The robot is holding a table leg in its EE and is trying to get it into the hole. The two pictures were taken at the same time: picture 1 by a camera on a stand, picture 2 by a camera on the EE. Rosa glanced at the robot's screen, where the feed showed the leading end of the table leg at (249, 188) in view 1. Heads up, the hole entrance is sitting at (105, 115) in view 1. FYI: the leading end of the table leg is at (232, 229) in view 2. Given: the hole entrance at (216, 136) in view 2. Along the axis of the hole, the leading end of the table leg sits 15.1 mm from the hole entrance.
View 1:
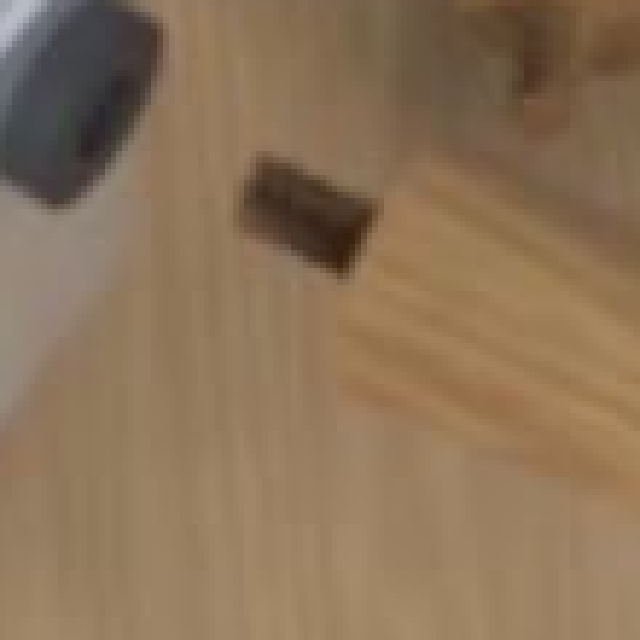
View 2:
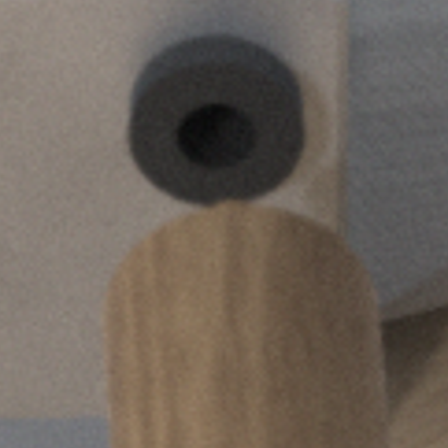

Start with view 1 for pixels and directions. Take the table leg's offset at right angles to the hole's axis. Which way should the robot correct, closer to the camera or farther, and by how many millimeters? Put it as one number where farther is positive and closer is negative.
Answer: -2.2 mm

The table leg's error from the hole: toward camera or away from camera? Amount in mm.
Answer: Away from camera, 2.2 mm.

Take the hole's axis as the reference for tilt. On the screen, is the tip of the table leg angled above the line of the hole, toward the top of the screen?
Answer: No

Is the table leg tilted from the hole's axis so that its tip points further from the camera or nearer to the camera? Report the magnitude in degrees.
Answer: 4° further

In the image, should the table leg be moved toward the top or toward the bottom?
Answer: Bottom

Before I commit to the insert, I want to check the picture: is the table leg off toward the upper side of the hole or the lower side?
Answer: It's off toward the upper side in the picture.
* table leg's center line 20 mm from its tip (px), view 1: (437, 276)
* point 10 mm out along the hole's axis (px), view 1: (193, 166)
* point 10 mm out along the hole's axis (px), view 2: (216, 189)
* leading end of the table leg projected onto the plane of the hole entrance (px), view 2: (231, 147)
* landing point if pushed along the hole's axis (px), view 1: (115, 112)
